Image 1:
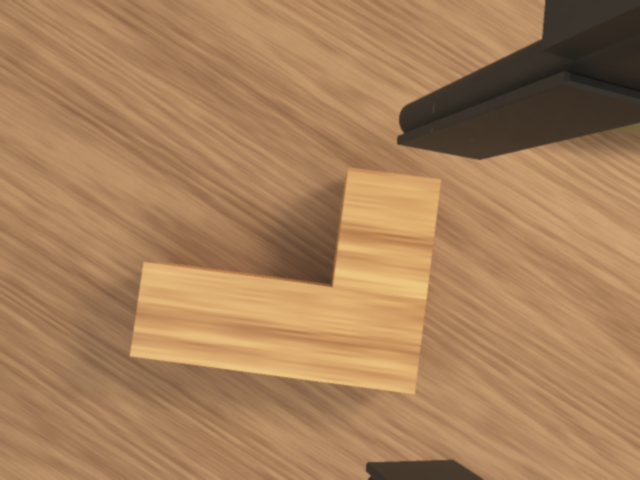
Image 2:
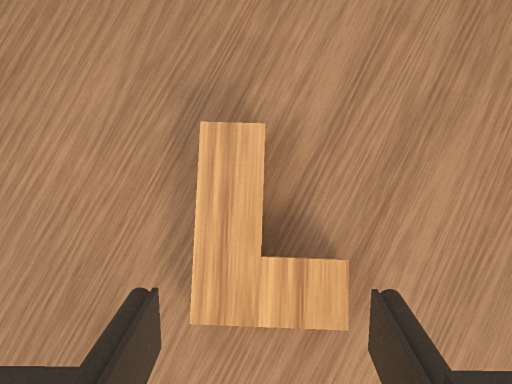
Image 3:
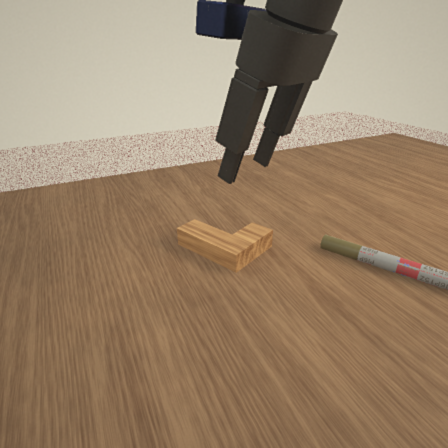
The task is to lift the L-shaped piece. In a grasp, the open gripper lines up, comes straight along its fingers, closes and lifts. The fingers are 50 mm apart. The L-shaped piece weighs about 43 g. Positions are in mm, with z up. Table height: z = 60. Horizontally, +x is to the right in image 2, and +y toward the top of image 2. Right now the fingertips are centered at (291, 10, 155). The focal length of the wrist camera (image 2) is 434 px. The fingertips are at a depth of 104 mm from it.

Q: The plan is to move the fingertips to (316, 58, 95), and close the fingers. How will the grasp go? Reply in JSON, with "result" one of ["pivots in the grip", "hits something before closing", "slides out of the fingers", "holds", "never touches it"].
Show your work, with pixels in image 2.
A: Open fingertips: (263, 166) and (392, 166)
Their height above the table: 35 mm
Way in: clear.
Between the pads: nothing. They close 13 mm short of it.
Answer: {"result": "never touches it"}

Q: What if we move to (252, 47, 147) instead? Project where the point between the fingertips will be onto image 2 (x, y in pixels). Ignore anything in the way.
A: (118, 174)

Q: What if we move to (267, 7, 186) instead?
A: (120, 369)

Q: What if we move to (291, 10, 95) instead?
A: (264, 292)

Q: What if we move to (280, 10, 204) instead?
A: (173, 380)

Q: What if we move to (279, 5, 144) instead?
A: (218, 330)

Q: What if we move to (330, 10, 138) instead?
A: (405, 309)
